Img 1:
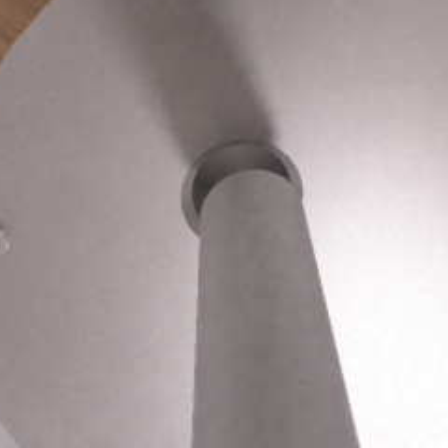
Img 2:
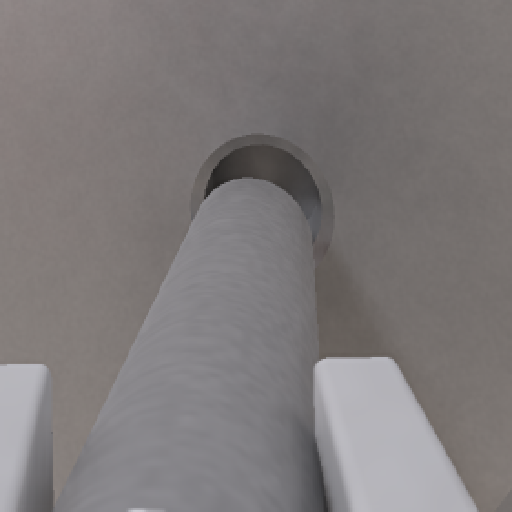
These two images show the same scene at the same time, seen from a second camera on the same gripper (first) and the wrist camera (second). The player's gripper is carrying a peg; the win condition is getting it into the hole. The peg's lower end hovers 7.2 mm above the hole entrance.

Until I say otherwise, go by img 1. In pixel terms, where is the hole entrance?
(242, 196)

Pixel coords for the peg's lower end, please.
(252, 209)

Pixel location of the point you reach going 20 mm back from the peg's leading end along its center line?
(260, 296)

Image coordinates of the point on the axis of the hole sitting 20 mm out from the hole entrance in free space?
(249, 267)

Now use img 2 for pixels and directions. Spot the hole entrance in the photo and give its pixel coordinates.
(261, 210)

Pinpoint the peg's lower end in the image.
(252, 239)

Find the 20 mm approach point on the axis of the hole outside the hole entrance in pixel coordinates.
(253, 262)

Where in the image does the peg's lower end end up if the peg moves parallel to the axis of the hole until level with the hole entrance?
(255, 222)

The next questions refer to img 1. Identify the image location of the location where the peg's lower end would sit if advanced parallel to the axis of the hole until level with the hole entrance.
(249, 188)

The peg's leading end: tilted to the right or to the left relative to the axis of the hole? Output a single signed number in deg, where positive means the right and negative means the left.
1

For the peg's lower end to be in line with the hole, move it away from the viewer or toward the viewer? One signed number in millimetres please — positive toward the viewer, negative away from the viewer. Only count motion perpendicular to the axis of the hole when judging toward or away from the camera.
-1

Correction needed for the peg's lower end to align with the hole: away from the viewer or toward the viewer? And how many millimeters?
1 mm away

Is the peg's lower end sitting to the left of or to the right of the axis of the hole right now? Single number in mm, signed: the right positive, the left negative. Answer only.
1

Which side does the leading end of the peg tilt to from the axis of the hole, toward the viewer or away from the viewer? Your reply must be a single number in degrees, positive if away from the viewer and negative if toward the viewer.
-2
